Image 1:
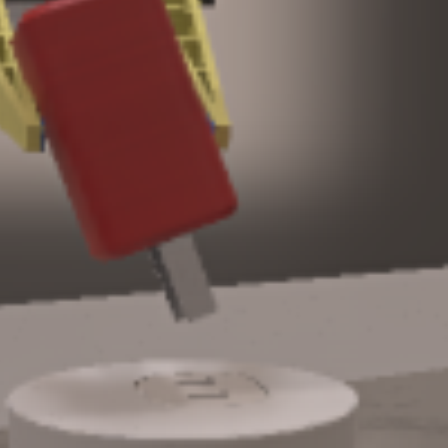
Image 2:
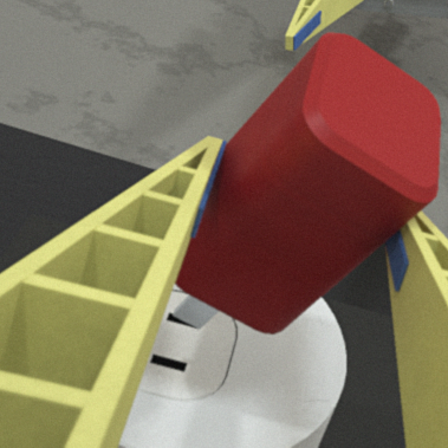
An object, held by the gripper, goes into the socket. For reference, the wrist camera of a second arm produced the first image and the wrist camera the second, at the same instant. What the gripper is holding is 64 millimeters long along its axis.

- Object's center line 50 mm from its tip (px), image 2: (335, 155)
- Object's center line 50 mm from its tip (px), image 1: (104, 74)
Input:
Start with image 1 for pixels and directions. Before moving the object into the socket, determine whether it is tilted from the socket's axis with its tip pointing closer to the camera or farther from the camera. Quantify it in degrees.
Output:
Closer, 5 degrees
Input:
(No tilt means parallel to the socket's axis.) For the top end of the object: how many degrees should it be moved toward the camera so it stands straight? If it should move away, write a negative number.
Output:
+5°
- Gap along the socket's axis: 14.2 mm
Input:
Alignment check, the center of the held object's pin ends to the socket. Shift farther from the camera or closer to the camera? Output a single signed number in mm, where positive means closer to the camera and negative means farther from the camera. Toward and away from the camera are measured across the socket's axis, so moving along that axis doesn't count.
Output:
+0.5
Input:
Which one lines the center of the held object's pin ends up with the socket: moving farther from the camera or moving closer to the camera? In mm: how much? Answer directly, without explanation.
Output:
Closer, 0.5 mm
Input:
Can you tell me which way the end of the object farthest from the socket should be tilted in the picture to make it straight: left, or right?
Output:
Right
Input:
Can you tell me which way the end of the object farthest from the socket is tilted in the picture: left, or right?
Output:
Left
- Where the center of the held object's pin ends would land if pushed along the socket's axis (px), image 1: (196, 387)
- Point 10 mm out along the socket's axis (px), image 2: (186, 307)
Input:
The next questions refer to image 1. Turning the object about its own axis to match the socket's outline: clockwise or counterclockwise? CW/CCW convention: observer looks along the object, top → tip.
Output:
Clockwise
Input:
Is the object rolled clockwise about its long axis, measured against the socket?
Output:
No
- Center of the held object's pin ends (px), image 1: (196, 316)
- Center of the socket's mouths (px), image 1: (201, 388)
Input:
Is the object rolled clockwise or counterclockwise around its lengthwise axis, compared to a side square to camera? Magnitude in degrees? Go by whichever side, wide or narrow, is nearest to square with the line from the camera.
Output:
Can't tell exactly from this view: probably between 3 degrees clockwise and 26 degrees counterclockwise. I'd look again from closer, or from another side.
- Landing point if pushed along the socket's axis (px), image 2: (179, 344)
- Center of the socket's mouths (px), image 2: (176, 341)
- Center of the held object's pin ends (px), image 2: (194, 295)
